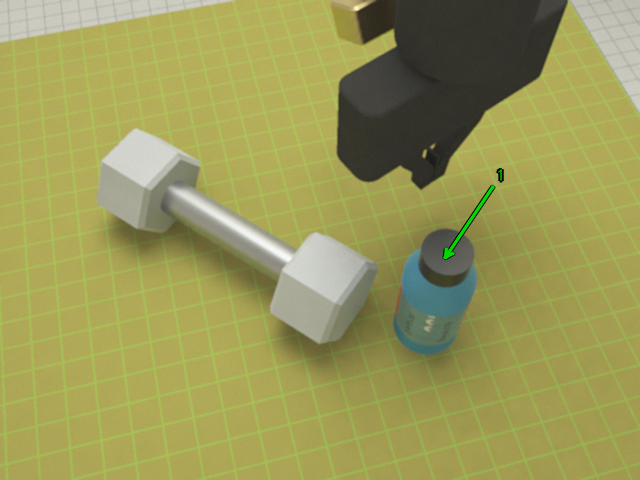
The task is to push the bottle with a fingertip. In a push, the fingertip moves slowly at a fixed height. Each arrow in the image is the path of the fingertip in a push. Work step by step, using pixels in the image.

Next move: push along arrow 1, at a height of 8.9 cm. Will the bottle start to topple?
Center of mass: (434, 295)
Path: (492, 186) to (445, 257)
The push is 8.9 cm up, and the edge of the base is 2.0 cm past the center of mass.
Tipping takes table friction over about 0.2, and most tables have more.
Answer: Yes.
